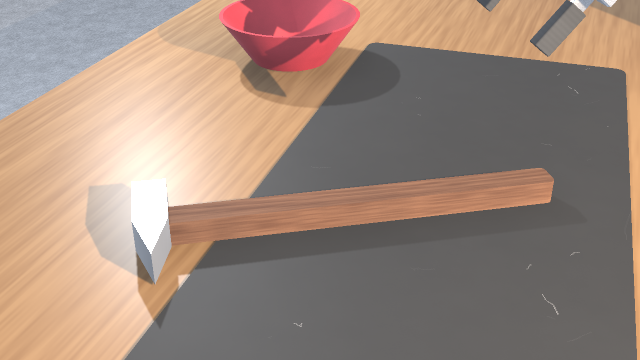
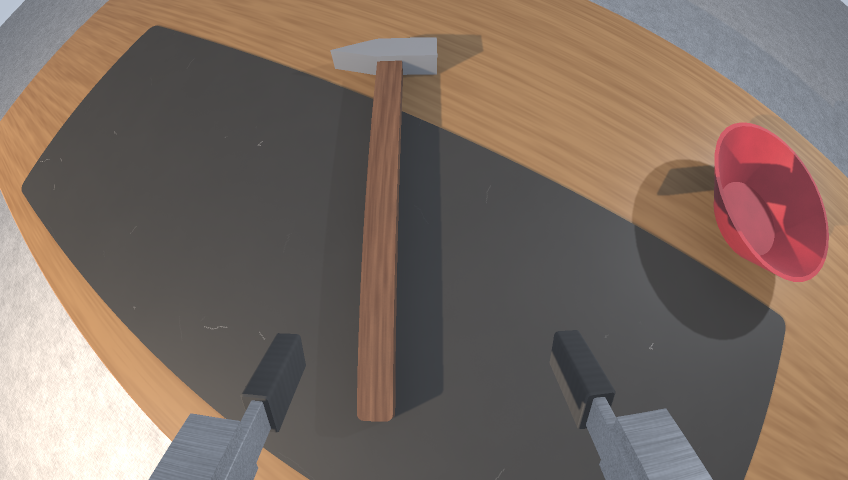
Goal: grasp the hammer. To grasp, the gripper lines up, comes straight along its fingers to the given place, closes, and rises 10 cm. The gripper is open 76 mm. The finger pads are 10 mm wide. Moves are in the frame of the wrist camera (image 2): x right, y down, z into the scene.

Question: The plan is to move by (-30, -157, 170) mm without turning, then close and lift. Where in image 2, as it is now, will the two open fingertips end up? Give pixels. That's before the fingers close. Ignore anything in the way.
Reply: (335, 78) and (435, 75)

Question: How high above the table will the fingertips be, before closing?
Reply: 7 mm

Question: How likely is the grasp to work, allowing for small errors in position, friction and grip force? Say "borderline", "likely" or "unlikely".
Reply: likely
